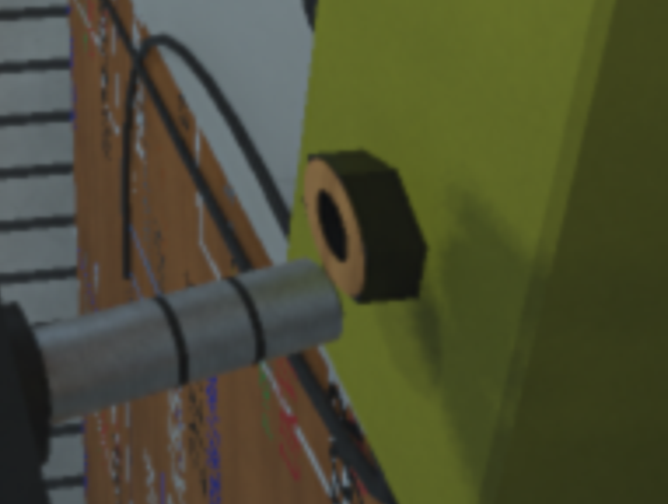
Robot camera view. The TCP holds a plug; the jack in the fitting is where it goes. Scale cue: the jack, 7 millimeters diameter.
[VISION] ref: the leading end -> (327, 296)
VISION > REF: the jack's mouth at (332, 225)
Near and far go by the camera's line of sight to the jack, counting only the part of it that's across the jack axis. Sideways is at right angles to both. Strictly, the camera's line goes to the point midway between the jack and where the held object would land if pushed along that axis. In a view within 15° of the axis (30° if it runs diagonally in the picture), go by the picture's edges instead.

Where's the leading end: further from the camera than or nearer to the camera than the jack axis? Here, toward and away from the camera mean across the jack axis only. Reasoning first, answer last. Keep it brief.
Leading end at (327, 296), jack at (332, 225)
Gap along the axis ≈ 8.9 mm
Pushed straight in, it lands at (416, 287)
Its miss has a component of 63.4 px nearer to the camera
Scale that way ≈ 4.15 px/mm
Offset = 63.4 / 4.15 = 15.3 mm
Answer: Nearer
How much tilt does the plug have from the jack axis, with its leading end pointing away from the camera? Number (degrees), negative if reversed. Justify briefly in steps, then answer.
If it were straight, the plug would be seen about 68° from end-on
It's seen about 60° from end-on
Its rear end leans 68 - 60 = 8° nearer to the camera, so its leading end points further from the camera
Answer: 8
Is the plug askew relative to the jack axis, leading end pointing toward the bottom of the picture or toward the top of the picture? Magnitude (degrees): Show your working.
Leading end at (327, 296)
20 mm back along its center line: (135, 349)
If it were straight, that would be at (119, 317)
The difference has a component of 31.9 px toward the bottom of the picture
At about 14.39 px/mm, that's 31.9 / 14.39 = 2.2 mm
Its rear end leans asin(2.2 / 20) = 6° that way, so its leading end points toward the top of the picture
Answer: 6° up
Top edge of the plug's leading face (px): (316, 267)
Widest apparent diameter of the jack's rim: 77 px
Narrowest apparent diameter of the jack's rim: 24 px
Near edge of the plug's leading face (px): (339, 295)
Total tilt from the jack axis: 11°
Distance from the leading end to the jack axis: 16.3 mm
